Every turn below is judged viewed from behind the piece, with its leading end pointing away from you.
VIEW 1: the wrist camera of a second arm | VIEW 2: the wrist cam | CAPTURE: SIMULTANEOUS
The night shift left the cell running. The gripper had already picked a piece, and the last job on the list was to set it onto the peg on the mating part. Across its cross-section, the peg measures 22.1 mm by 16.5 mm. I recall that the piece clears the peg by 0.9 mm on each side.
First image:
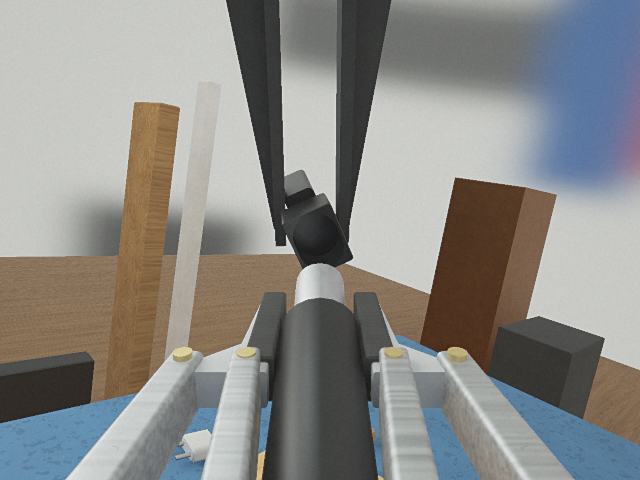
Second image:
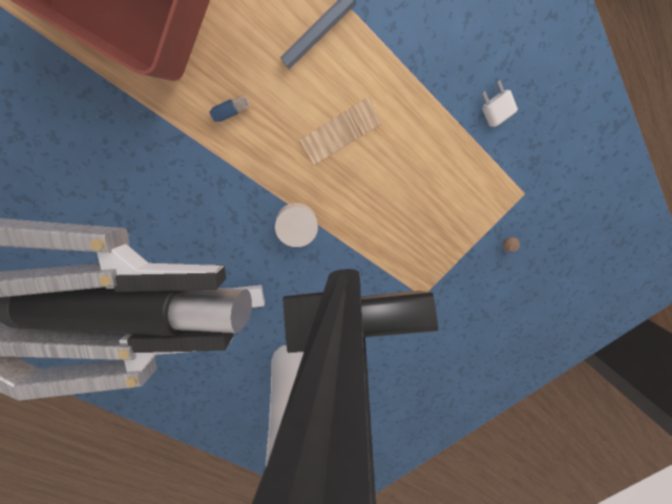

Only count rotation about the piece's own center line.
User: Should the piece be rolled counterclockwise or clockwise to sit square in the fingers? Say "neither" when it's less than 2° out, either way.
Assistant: counterclockwise

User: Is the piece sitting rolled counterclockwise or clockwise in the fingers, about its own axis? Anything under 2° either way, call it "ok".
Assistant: clockwise
